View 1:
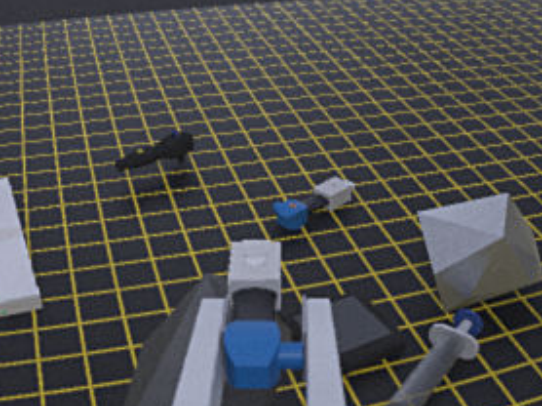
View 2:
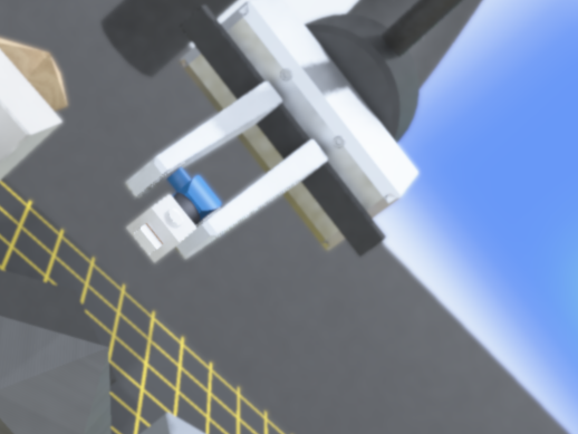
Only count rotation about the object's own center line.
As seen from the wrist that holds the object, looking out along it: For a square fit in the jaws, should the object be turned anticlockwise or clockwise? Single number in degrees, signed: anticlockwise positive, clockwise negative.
0

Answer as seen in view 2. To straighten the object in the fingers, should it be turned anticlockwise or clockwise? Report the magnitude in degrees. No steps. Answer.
0°

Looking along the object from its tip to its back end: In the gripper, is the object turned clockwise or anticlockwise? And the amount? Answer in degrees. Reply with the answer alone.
0°
